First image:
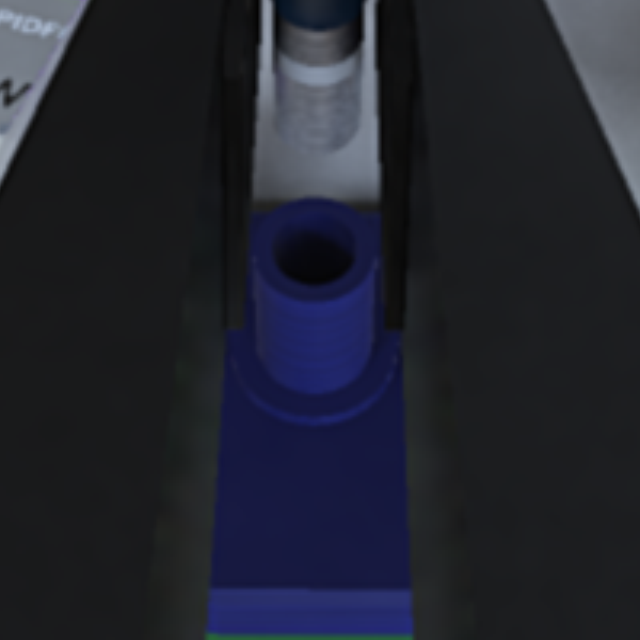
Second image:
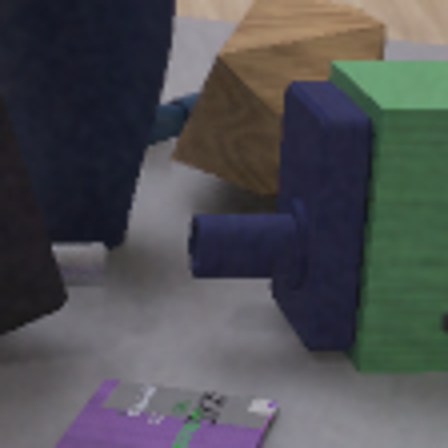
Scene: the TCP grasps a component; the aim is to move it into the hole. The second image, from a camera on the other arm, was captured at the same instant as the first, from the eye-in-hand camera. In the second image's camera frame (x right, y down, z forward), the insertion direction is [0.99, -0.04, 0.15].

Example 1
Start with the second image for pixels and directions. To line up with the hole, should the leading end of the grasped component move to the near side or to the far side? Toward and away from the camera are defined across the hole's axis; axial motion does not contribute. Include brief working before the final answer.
The second image: leading end at (104, 264), hole at (194, 247)
The first image: leading end at (316, 120), hole at (314, 248)
Let g be the gap along the axis, d the offset away from the second image's camera, and s the offset downward in the second image
s ≈ 2.2 mm
In the second image it looks 12.8 mm out along the axis: 0.98 g + 0.19 d = 12.8
In the first image it looks 0.2 mm across the axis (right is positive): 0.95 d - 0.31 s = 0.2
Solving: g = 12.9 mm, d = 0.9 mm
Answer: Near side
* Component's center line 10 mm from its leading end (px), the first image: (318, 32)
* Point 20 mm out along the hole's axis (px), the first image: (314, 88)
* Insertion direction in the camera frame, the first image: [-0.02, 0.63, 0.78]
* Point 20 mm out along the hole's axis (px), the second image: (54, 249)
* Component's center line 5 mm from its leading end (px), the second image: (68, 265)
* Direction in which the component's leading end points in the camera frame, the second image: [0.99, -0.04, 0.14]
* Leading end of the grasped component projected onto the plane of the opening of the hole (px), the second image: (193, 263)
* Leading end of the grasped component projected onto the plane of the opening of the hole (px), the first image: (316, 220)
